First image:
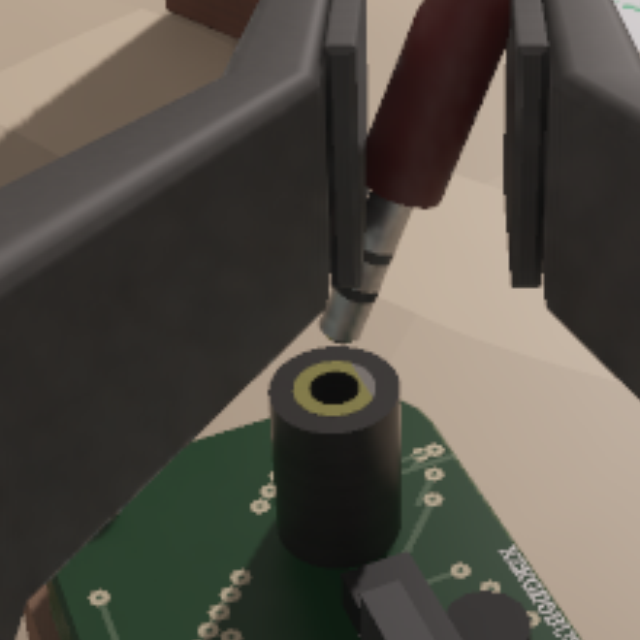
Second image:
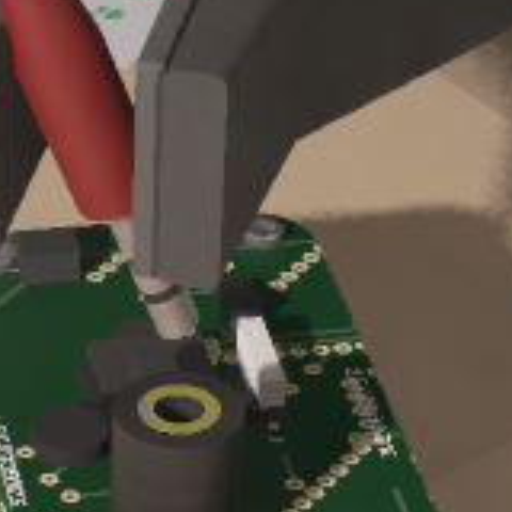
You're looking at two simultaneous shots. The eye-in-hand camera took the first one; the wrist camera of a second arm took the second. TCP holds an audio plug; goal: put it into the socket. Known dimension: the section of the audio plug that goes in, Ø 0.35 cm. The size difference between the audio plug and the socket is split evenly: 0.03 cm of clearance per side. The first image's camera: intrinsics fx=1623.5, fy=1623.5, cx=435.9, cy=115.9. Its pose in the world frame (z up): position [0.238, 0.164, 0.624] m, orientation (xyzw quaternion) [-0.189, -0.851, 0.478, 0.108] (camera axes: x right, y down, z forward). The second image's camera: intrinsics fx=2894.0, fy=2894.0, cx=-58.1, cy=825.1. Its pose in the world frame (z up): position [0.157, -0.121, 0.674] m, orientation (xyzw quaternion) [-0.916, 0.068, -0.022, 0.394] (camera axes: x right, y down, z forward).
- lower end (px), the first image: (337, 334)
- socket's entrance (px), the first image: (334, 388)
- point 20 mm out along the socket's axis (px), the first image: (326, 184)
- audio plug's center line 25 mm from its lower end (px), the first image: (450, 56)
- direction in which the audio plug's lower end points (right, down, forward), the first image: [-0.35, 0.86, 0.36]
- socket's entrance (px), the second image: (179, 409)
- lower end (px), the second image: (180, 329)
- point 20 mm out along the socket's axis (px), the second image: (190, 194)
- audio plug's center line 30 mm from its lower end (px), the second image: (43, 19)
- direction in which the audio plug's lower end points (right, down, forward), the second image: [0.39, 0.64, 0.66]
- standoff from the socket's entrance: 6.7 mm
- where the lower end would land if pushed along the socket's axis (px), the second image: (177, 398)
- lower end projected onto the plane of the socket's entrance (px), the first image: (339, 400)
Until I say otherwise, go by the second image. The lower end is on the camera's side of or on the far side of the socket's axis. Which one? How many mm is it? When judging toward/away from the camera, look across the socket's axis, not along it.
far side, 1.5 mm
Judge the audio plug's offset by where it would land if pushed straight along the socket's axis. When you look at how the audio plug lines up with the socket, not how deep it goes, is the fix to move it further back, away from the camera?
No
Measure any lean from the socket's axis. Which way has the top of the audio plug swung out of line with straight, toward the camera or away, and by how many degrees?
Toward the camera, 4.2°
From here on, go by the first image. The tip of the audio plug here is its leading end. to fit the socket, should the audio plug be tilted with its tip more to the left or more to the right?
right
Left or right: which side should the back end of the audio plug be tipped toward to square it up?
Left
